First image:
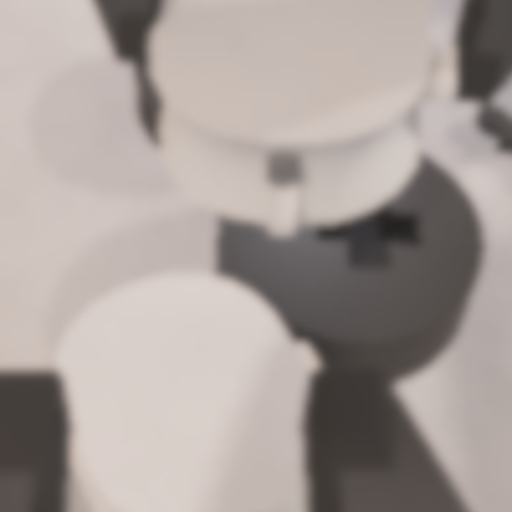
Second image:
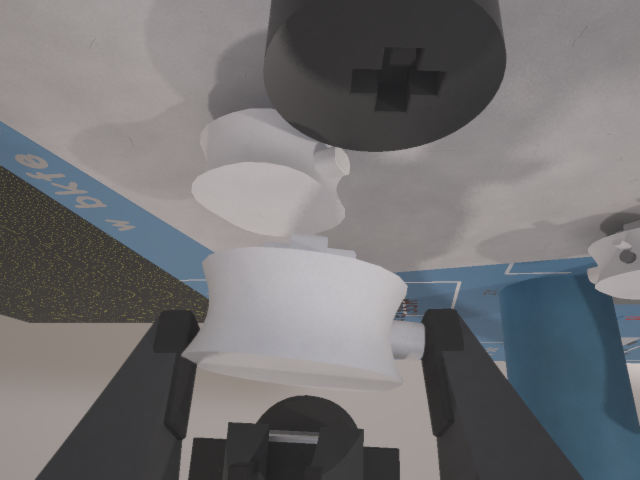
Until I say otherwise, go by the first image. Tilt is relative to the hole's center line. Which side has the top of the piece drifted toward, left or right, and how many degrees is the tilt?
Left, 4°
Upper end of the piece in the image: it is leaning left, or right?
left
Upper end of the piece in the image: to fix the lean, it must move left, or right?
right
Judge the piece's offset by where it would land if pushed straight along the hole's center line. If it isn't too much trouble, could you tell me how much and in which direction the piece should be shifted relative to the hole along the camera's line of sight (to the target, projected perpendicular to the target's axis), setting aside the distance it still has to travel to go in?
17.7 mm away from the camera
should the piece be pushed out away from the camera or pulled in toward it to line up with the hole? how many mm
pushed out away from the camera, 17.7 mm
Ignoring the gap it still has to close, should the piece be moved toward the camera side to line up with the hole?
No
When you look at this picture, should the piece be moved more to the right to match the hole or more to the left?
right
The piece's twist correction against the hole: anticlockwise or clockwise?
The twist correction is anticlockwise.
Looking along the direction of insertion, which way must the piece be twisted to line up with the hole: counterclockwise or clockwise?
counterclockwise
